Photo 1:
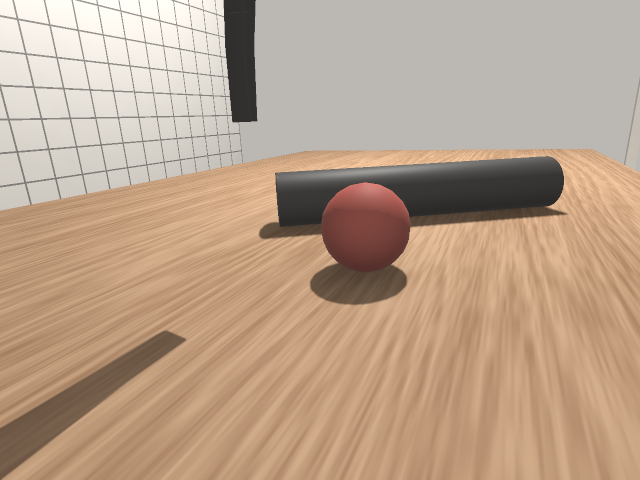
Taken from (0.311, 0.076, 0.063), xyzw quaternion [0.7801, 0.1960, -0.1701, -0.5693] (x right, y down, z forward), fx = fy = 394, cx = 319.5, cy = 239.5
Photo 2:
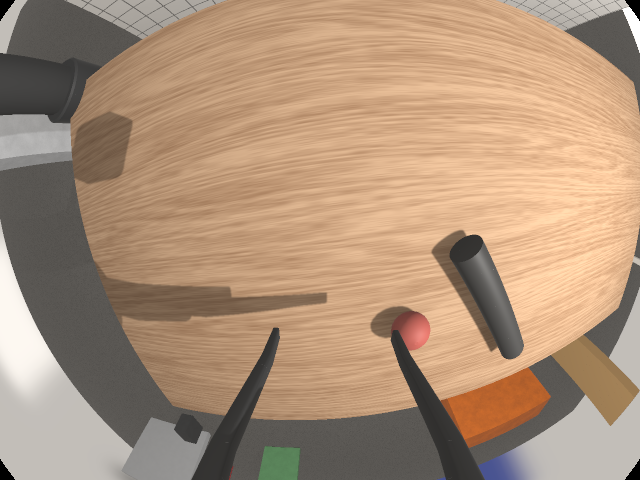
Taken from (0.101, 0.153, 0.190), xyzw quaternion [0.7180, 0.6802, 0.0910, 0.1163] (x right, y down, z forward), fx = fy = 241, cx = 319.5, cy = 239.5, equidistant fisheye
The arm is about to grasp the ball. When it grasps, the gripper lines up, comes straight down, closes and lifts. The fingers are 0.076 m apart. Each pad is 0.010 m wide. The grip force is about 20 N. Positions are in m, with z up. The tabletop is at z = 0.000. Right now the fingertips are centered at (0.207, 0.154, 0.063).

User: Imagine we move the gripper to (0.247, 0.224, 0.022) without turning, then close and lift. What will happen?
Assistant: It's held firmly, and lifts cleanly.
